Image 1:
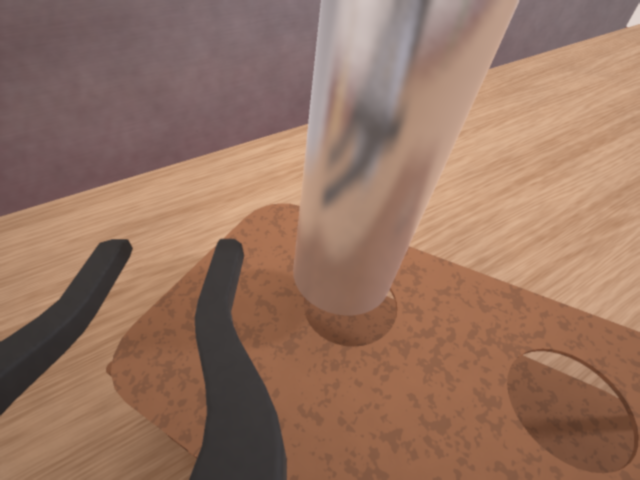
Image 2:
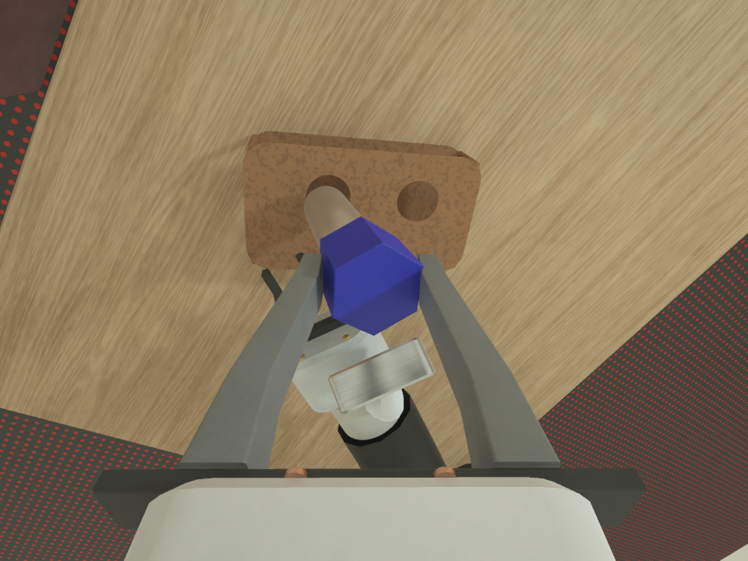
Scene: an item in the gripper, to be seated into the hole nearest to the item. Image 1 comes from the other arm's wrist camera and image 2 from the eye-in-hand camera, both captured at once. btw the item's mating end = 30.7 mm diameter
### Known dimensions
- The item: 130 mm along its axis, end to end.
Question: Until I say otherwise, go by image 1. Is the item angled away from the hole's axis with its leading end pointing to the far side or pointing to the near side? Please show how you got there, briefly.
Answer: If it were straight, the item would be seen about 38° from end-on
It's seen about 40° from end-on
Its back end leans 40 - 38 = 2° to the far side, so its leading end points to the near side
So: Near side
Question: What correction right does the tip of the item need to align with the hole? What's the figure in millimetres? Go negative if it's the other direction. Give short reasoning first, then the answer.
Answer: Leading end at [341, 273], hole at [350, 302]
Gap along the axis ≈ 17.4 mm
Pushed straight in, it lands at [340, 303]
Its miss has a component of 10.0 px left
Scale that way ≈ 2.85 px/mm
Offset = 10.0 / 2.85 = 3.5 mm
So: 3.5
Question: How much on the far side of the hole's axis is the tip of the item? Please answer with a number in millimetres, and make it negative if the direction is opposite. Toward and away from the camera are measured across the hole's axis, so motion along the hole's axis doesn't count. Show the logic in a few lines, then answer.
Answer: Image 1: leading end at [341, 273], hole at [350, 302]
Image 2: leading end at [325, 207], hole at [328, 197]
Let g be the gap along the axis, d the offset away from image 1's camera, and s the offset to the right in image 1
s ≈ -3.5 mm
In image 1 it looks 8.9 mm out along the axis: 0.55 g + 0.84 d + 0.02 s = 8.9
In image 2 it looks 6.8 mm out along the axis: 0.33 g - 0.94 d - 0.13 s = 6.8
Solving: g = 17.3 mm, d = -0.7 mm
So: -0.7
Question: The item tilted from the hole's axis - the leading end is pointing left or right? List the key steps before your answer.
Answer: Leading end at [341, 273]
50 mm back along its center line: [381, 124]
If it were straight, that would be at [350, 124]
The difference has a component of 30.5 px right
At about 4.8 px/mm, that's 30.5 / 4.8 = 6.4 mm
Its back end leans asin(6.4 / 50) = 7° that way, so its leading end points left
So: Left
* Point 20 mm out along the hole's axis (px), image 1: [353, 267]
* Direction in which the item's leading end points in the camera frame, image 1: [-0.12, 0.70, 0.71]
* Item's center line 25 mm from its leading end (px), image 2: [332, 218]
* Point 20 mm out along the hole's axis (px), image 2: [330, 206]
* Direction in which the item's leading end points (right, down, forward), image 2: [-0.27, -0.43, 0.86]
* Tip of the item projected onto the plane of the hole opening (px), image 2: [324, 199]
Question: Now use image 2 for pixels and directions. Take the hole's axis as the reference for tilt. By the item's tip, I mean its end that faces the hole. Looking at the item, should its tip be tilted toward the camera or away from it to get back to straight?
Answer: toward
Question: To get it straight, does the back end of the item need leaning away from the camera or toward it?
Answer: Away from the camera
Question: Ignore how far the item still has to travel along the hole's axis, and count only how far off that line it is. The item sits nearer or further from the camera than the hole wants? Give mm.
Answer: Further, 1.2 mm.
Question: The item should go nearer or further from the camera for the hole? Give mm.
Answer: Nearer, 1.2 mm.
